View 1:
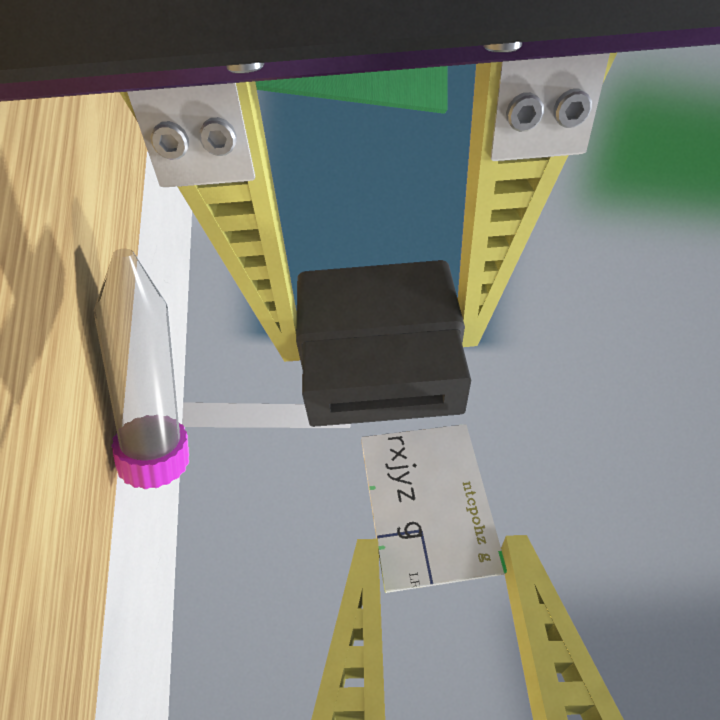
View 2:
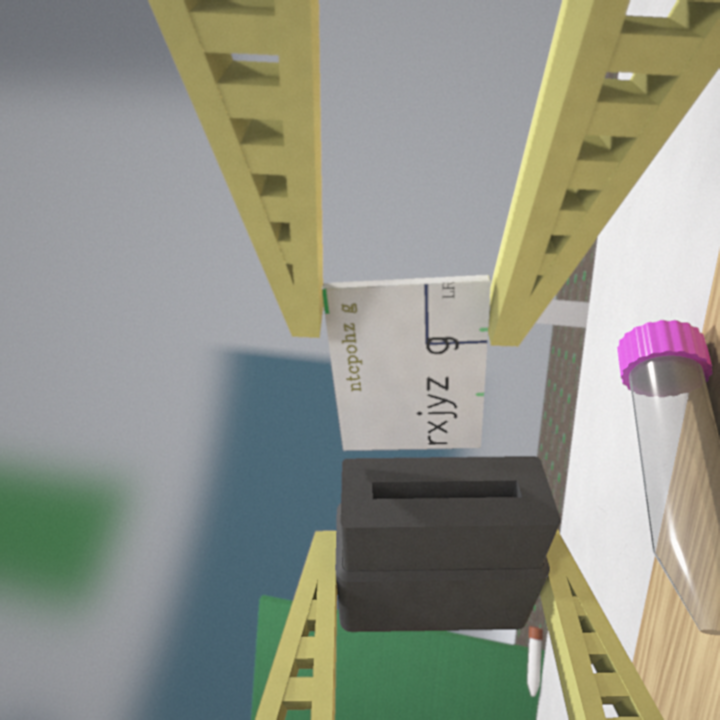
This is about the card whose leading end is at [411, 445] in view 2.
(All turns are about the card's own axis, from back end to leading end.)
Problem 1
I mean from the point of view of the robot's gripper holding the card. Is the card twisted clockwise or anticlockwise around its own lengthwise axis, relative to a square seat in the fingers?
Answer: clockwise

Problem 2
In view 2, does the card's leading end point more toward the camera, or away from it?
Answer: away

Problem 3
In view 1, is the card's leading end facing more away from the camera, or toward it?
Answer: away
